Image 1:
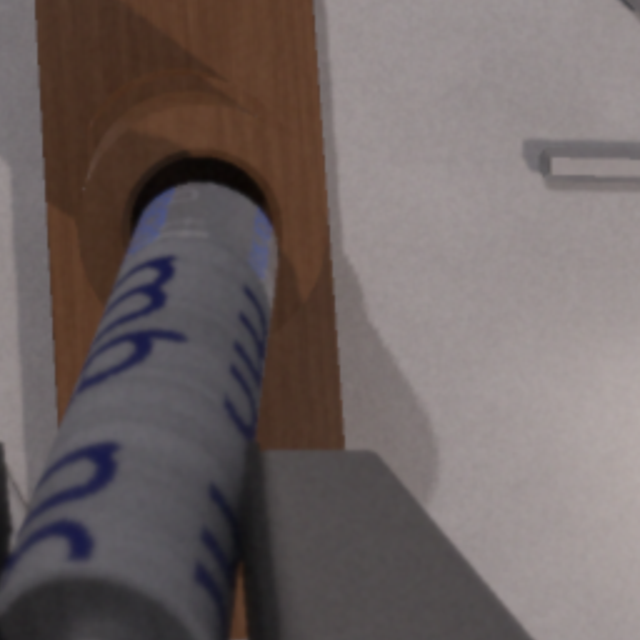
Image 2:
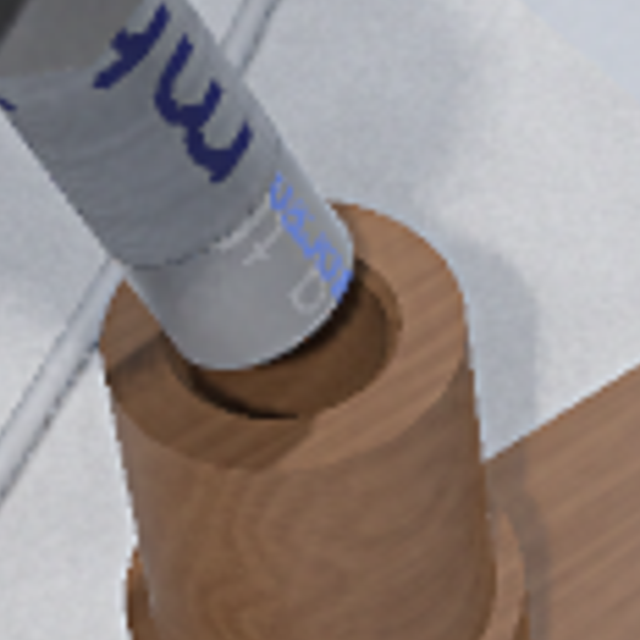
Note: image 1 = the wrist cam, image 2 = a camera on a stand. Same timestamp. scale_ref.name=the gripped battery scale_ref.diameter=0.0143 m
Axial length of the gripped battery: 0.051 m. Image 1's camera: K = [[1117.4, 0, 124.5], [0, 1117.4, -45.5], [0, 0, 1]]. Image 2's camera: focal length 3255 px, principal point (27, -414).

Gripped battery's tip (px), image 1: (206, 247)
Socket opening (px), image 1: (202, 229)
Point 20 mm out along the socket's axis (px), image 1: (218, 270)
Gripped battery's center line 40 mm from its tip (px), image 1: (131, 543)
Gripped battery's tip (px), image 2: (263, 289)
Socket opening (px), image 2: (282, 328)
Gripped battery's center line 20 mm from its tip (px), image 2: (124, 95)
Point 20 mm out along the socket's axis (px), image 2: (248, 116)
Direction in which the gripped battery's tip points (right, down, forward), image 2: [0.50, 0.74, 0.45]
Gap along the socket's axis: 4 mm
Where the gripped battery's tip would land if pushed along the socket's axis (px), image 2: (270, 335)
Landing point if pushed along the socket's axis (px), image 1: (202, 239)

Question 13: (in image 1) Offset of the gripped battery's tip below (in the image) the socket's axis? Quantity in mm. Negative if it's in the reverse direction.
+1

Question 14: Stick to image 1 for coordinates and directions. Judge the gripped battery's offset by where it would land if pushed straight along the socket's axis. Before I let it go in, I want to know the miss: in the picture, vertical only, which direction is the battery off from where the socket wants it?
Down

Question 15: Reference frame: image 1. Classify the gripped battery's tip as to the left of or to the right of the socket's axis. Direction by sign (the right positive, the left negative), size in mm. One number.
0

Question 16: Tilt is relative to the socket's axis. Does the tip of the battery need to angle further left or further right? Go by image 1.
Further left

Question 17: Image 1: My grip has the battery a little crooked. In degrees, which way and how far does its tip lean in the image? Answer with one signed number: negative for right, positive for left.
-11°

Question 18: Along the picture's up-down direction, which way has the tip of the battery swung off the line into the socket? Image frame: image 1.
Upward

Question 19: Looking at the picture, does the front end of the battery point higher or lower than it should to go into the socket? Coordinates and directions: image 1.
higher
